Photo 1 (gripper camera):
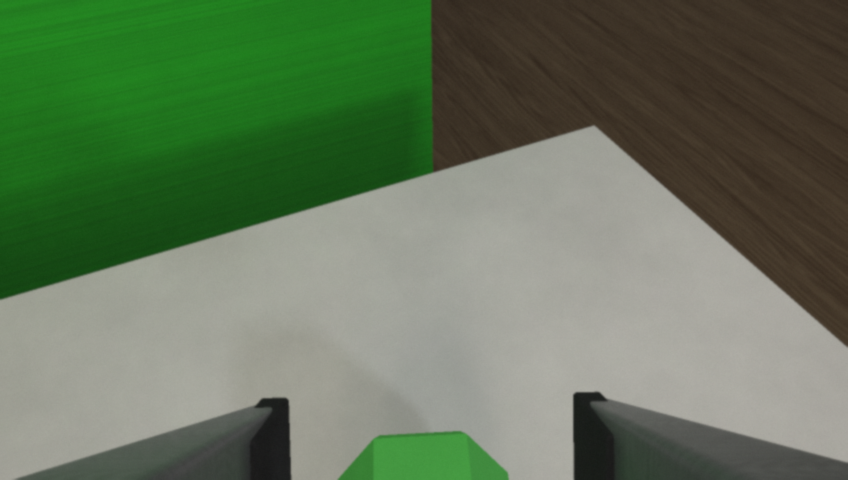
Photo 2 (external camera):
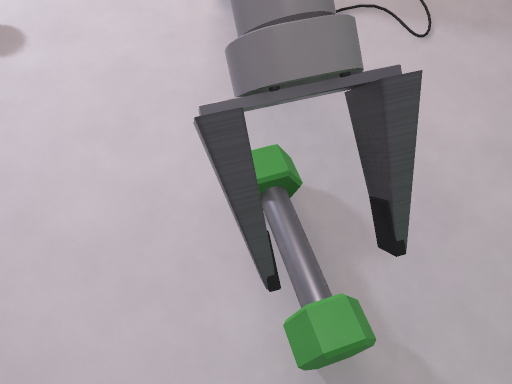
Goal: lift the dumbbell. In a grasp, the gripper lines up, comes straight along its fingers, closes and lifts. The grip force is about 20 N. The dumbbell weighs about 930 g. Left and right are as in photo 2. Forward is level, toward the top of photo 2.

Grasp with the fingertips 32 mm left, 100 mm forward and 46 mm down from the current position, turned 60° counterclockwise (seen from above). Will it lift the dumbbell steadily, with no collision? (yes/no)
no
